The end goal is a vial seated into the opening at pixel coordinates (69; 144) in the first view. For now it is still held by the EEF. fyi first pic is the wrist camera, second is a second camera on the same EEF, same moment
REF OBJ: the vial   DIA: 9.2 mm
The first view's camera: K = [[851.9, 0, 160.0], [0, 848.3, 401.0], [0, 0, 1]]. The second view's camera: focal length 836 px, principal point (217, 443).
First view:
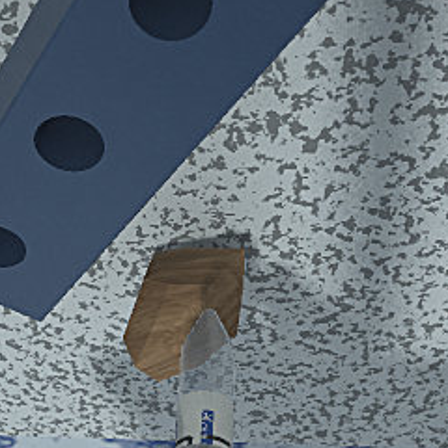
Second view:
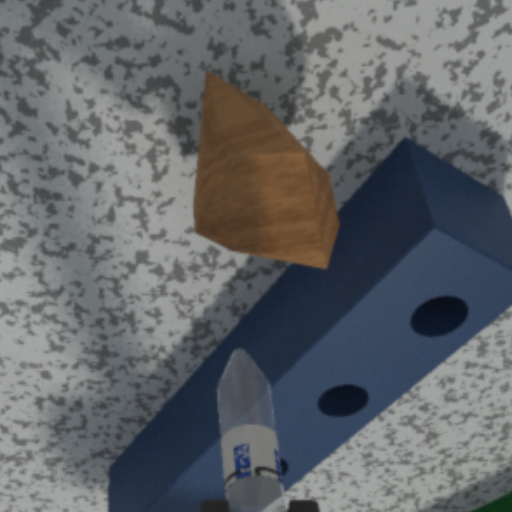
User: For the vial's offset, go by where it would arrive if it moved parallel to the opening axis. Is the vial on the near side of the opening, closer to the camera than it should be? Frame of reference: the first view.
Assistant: No
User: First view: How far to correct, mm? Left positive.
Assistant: 26.0 mm
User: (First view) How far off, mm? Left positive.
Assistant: -26.0 mm
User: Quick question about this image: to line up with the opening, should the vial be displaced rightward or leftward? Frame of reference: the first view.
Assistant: It should be displaced leftward.
